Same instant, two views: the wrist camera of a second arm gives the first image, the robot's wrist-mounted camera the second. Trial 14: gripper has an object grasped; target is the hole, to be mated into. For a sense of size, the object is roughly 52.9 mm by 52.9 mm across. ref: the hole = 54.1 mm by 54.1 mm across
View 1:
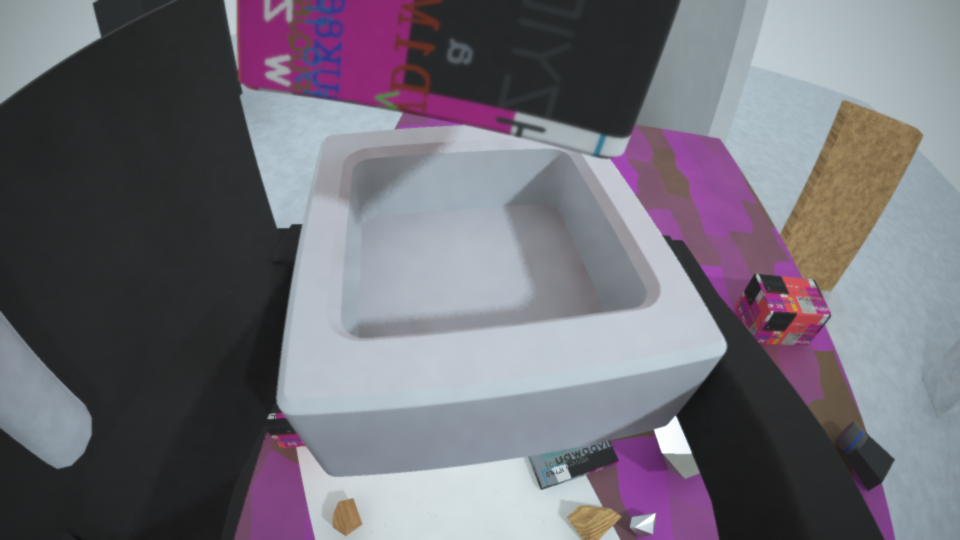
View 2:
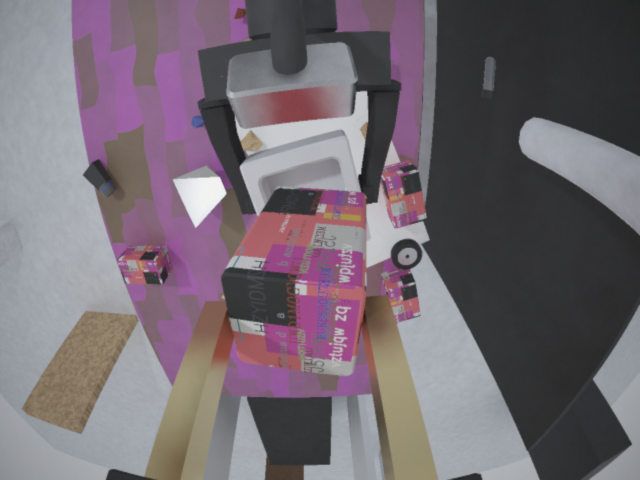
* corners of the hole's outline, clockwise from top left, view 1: (352, 153), (566, 141), (658, 298), (337, 332)
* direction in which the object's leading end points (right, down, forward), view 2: [0.12, -0.52, 0.85]
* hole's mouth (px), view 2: (308, 205)
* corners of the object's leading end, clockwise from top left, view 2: (276, 186), (365, 193), (357, 266), (279, 259)
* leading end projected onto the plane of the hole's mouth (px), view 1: (451, 198)
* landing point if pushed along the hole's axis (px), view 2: (318, 209)
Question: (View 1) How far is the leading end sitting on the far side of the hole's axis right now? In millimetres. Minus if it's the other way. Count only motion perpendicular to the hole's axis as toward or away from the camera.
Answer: 4.0
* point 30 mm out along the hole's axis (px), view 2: (308, 224)
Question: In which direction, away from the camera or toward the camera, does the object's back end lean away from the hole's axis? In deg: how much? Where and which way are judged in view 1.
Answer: away, 2°
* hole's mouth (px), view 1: (480, 211)
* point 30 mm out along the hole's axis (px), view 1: (488, 67)
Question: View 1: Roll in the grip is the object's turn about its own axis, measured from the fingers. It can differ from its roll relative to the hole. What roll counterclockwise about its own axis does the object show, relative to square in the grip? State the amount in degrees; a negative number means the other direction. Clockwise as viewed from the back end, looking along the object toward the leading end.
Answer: -4
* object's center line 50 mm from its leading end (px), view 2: (305, 280)
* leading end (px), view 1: (452, 59)
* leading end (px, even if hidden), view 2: (319, 228)
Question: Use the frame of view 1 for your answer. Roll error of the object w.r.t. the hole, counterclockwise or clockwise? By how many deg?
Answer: clockwise, 17°
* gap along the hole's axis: 29.9 mm
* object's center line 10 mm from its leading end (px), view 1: (462, 4)
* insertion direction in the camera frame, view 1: [-0.04, 0.71, 0.70]
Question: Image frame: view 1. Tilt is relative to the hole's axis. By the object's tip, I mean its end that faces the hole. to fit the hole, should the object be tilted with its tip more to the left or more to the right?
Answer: right
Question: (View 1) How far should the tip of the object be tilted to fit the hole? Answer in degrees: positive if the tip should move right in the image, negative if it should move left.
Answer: +9°
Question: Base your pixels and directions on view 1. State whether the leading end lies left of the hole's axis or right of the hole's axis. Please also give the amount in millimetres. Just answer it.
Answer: left, 6.0 mm
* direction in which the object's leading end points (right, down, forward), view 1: [-0.19, 0.72, 0.67]
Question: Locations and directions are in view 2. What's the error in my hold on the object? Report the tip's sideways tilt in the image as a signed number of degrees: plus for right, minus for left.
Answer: 8°
